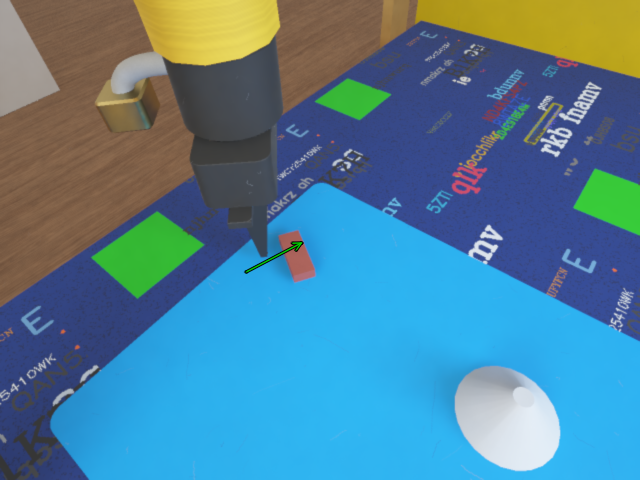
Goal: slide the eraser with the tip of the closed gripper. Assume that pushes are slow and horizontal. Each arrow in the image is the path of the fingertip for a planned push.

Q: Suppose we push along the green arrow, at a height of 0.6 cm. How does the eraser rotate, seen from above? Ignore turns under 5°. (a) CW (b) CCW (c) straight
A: a

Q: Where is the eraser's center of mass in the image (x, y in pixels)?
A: (296, 255)
